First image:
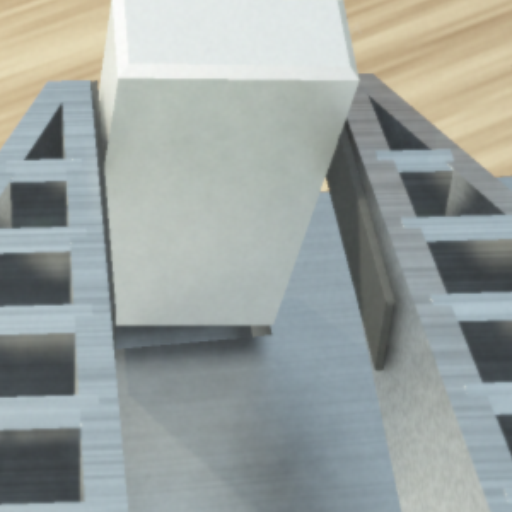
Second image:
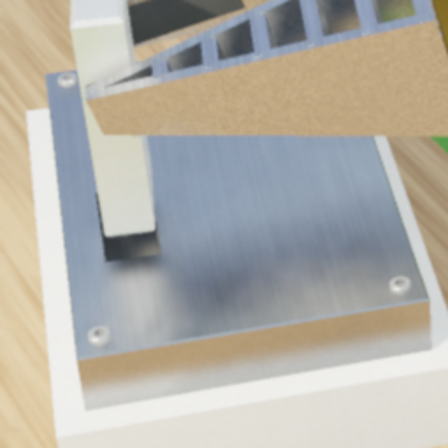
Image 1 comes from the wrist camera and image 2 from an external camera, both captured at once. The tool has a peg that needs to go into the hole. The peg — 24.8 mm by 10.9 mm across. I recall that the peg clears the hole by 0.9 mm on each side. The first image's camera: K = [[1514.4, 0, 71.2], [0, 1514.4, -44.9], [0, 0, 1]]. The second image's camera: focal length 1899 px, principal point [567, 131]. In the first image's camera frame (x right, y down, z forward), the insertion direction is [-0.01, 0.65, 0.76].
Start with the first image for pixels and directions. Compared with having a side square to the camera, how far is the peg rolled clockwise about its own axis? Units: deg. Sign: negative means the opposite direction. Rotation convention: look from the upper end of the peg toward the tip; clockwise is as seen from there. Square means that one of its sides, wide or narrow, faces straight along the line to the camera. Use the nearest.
-17
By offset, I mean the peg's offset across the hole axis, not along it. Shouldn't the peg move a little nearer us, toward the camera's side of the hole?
No
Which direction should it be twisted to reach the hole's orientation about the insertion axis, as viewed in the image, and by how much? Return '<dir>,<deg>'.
counterclockwise,4
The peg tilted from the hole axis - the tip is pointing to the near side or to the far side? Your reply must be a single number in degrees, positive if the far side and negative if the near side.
-1
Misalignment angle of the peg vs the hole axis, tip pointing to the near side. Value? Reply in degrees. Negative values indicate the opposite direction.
1
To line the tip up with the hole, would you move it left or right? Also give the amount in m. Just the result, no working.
Left, 0.0009 m
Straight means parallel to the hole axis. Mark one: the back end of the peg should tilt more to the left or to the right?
left
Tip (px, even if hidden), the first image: [172, 291]
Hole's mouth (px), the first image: [165, 300]
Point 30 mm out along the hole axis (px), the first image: [179, 179]
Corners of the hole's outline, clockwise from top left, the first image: [61, 266], [255, 250], [272, 335], [70, 353]
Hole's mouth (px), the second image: [128, 222]
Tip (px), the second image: [129, 205]
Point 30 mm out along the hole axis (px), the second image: [112, 115]
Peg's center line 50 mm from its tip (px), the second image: [99, 13]
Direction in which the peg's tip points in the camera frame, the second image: [0.01, 0.85, 0.53]
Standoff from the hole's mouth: 0.0042 m
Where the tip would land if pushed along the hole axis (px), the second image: [131, 220]
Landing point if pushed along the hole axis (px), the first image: [171, 306]
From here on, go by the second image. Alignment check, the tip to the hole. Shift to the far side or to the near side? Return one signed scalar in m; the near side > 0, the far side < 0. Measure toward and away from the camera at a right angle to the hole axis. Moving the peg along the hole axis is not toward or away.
0.0007
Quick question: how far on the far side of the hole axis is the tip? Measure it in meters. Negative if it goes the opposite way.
0.0007
